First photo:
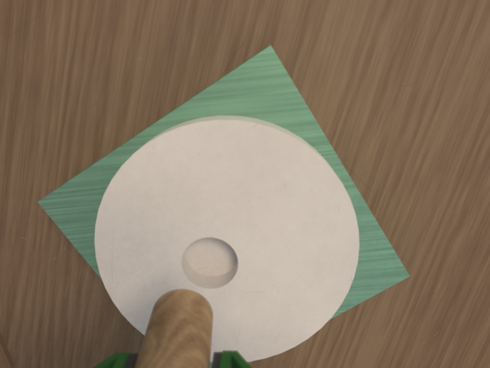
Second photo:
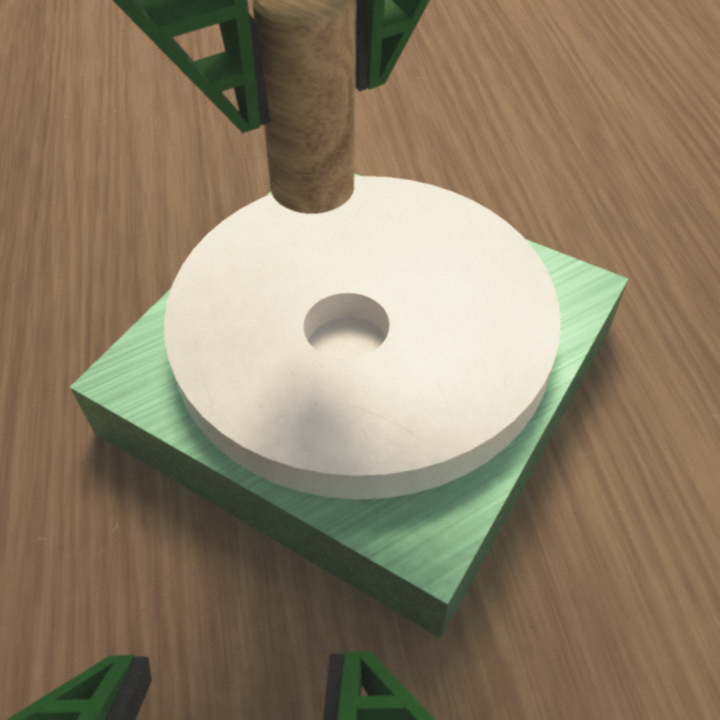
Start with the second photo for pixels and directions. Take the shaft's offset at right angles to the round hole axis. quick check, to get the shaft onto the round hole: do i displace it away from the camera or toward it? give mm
toward the camera, 2.7 mm

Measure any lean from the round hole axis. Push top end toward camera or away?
toward

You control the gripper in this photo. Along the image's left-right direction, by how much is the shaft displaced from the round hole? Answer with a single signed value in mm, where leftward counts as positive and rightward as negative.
+5.8 mm

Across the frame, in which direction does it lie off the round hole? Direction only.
left

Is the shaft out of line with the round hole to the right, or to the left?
left

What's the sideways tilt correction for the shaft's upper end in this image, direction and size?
Left, 1.8°
